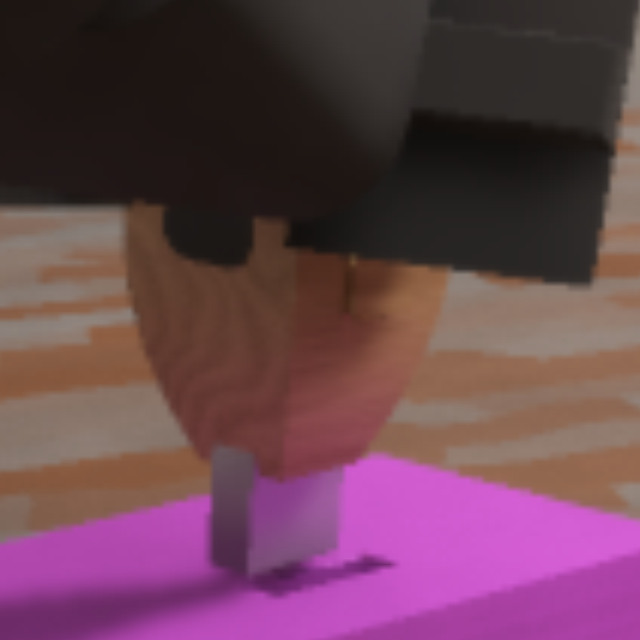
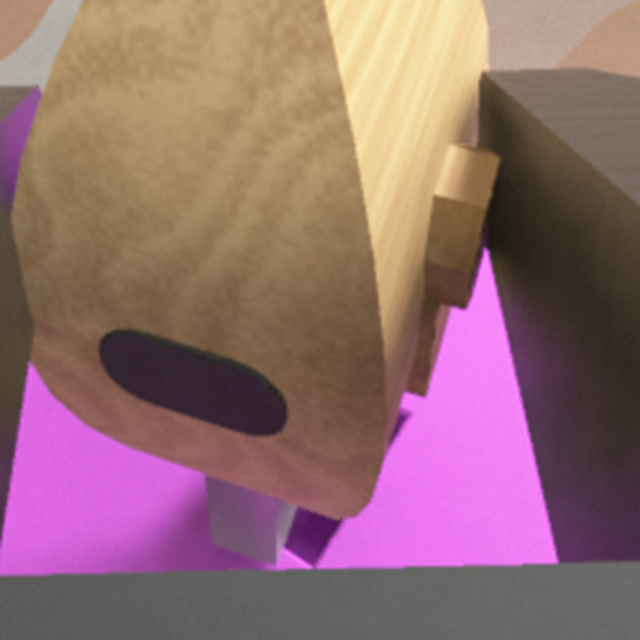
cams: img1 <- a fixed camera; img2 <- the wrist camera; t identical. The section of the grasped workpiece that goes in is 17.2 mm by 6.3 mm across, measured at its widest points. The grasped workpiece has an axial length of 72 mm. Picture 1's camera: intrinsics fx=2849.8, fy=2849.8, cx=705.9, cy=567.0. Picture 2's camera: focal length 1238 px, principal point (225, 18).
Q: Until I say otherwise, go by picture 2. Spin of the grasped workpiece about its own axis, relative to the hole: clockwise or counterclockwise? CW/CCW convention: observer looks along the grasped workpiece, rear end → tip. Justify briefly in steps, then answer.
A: Across its tip, its midline runs from (245, 465) to (304, 484)
Matched to the hole, that would run from (249, 458) to (300, 492)
So it's rolled about 16° counterclockwise
=> Counterclockwise
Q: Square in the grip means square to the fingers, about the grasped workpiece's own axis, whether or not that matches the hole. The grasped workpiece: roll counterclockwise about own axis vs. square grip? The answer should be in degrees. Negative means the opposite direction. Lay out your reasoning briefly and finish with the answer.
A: Across its tip, its midline runs from (245, 465) to (304, 484)
Square in the fingers, that would run from (243, 475) to (305, 474)
So it's rolled about 21° clockwise
=> -21
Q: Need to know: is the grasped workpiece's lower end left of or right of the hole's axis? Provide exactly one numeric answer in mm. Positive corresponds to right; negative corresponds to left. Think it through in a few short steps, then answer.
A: Tip at (274, 475), hole at (332, 470)
Gap along the axis ≈ 2.3 mm
Pushed straight in, it lands at (278, 485)
Its miss has a component of 56.8 px left
Scale that way ≈ 10.13 px/mm
Offset = 56.8 / 10.13 = 5.6 mm
=> -5.6
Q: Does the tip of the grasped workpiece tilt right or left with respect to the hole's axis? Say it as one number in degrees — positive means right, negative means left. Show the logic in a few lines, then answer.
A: Tip at (274, 475)
50 mm back along its center line: (264, 141)
If it were straight, that would be at (172, 162)
The difference has a component of 94.4 px right
At about 14.46 px/mm, that's 94.4 / 14.46 = 6.5 mm
Its rear end leans asin(6.5 / 50) = 7° that way, so its tip points left
=> -7
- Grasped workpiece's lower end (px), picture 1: (273, 557)
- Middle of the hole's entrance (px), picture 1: (321, 574)
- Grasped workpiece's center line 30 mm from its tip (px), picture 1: (287, 317)
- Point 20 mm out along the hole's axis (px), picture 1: (308, 415)
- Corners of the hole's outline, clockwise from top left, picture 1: (245, 585), (363, 554), (395, 564), (276, 595)
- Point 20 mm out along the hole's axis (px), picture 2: (308, 370)
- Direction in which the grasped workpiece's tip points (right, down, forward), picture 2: [0.04, 0.72, 0.69]
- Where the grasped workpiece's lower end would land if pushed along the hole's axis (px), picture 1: (275, 576)
